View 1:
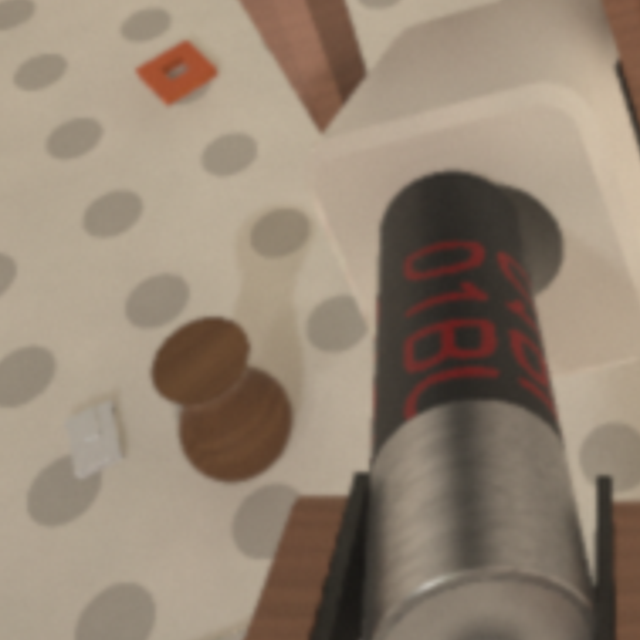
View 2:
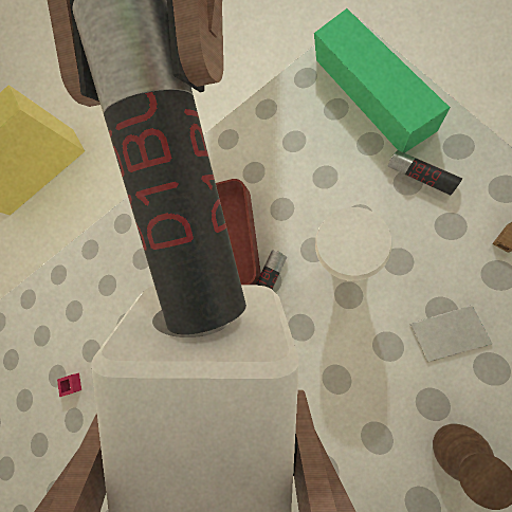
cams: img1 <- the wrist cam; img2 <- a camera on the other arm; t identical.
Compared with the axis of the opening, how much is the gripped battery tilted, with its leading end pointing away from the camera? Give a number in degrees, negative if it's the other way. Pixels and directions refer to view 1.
6

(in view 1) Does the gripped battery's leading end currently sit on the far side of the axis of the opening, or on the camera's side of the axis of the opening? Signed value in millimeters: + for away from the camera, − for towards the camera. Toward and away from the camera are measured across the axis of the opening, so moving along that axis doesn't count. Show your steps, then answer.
View 1: leading end at (449, 231), opening at (494, 245)
View 2: leading end at (207, 316), opening at (192, 317)
Let g be the gap along the axis, d the offset away from view 1's camera, and s the offset to the right in view 1
s ≈ -6.3 mm
In view 1 it looks 0.0 mm out along the axis: 0.54 g + 0.84 d + 0.03 s = 0.0
In view 2 it looks 0.1 mm out along the axis: 0.9 g + 0.31 d + 0.31 s = 0.1
Solving: g = 2.8 mm, d = -1.6 mm
Answer: -1.6

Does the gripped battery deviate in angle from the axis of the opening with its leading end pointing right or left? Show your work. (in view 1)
Leading end at (449, 231)
50 mm back along its center line: (472, 515)
If it were straight, that would be at (330, 523)
The difference has a component of 131.0 px right
At about 11.35 px/mm, that's 131.0 / 11.35 = 11.5 mm
Its rear end leans asin(11.5 / 50) = 13° that way, so its leading end points left
Answer: left

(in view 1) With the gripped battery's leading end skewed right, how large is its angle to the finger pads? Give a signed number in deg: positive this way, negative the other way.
-9

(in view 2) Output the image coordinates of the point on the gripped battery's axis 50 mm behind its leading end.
(144, 86)

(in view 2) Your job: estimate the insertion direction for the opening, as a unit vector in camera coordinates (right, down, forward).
[0.00, 0.97, 0.24]

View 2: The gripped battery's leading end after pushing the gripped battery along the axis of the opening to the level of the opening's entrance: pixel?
(207, 327)

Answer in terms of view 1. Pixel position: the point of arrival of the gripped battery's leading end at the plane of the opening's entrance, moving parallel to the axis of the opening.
(454, 220)

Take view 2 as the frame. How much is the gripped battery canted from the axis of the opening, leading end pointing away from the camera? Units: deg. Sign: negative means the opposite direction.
-6

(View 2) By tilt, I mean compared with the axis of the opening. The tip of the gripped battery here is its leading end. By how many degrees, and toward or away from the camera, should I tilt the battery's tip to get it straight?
6 degrees, away from the camera.
